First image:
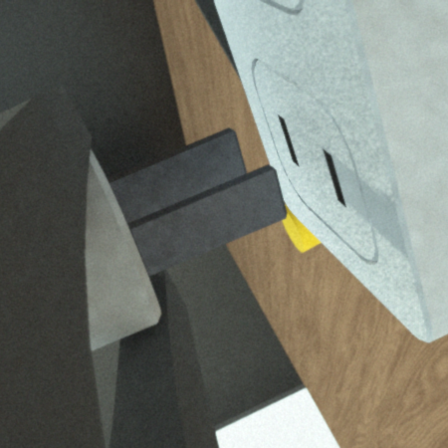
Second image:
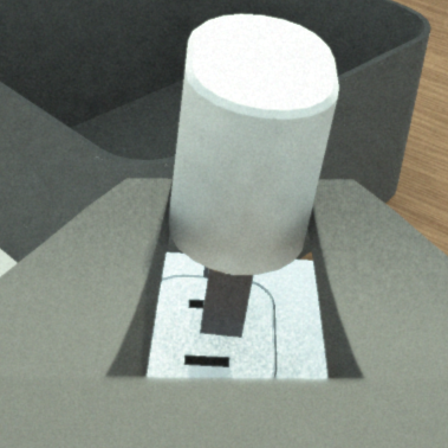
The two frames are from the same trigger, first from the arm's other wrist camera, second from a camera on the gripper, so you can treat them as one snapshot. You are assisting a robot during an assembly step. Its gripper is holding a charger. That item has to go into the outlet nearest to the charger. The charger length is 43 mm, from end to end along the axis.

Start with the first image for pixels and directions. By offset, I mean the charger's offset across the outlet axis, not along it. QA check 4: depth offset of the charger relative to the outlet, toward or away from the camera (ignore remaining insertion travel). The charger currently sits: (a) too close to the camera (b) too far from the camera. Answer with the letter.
a
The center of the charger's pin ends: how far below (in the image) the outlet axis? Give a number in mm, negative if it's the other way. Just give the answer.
-1.5
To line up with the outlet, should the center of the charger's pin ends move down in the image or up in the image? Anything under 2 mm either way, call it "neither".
neither
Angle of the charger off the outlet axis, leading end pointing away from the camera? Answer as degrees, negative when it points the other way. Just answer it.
2
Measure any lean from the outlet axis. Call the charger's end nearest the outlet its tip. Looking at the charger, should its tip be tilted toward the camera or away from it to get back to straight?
toward
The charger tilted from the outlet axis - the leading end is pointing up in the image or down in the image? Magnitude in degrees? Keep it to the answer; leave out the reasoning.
down, 4 degrees
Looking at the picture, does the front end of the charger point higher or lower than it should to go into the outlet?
lower
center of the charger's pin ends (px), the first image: [259, 169]
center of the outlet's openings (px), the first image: [310, 158]
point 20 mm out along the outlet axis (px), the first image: [156, 234]
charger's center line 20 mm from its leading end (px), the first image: [100, 236]
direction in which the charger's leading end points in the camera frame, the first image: [0.92, -0.39, 0.00]
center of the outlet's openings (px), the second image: [208, 331]
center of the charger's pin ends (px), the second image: [221, 304]
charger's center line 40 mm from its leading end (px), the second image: [259, 77]
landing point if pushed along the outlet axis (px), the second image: [219, 332]
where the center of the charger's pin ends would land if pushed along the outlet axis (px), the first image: [306, 145]
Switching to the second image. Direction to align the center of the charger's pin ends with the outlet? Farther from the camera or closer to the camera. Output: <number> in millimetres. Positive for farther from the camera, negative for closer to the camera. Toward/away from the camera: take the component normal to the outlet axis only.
0.1
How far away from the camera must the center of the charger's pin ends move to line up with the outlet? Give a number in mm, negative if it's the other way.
0.1
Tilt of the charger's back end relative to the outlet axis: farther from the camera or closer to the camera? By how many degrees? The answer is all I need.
0 degrees
